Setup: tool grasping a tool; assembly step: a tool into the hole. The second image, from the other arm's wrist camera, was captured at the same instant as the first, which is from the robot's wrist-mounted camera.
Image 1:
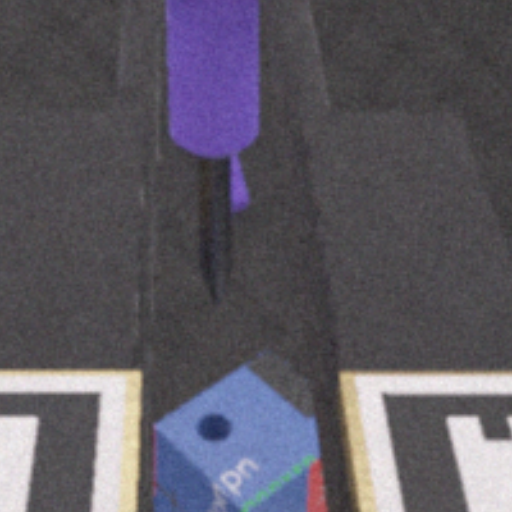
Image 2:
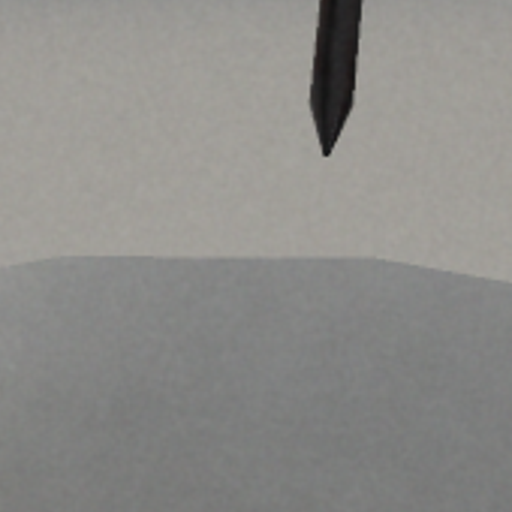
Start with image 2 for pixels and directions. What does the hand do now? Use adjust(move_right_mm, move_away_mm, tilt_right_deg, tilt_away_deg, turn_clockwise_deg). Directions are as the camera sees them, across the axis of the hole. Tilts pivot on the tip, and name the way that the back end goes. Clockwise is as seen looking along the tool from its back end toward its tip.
adjust(0.5, 0.6, 1, -1, 0)
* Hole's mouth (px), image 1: (213, 427)
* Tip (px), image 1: (216, 303)
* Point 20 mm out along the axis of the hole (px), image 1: (215, 329)
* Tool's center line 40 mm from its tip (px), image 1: (213, 77)
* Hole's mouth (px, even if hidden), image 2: (306, 350)
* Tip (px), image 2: (326, 154)
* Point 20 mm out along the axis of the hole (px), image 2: (324, 199)
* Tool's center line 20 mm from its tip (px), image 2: (338, 23)
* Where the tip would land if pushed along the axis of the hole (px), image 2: (302, 346)
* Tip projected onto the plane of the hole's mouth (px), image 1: (214, 431)

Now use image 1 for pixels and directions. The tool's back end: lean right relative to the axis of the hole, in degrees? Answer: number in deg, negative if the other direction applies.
-1
